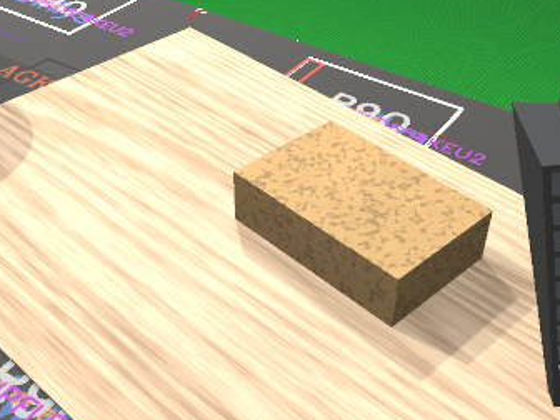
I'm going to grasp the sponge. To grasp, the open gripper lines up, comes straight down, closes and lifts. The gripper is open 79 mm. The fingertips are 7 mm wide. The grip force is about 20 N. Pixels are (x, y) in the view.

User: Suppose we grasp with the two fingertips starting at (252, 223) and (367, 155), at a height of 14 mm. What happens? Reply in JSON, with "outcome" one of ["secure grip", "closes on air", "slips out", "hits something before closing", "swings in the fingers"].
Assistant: {"outcome": "secure grip"}
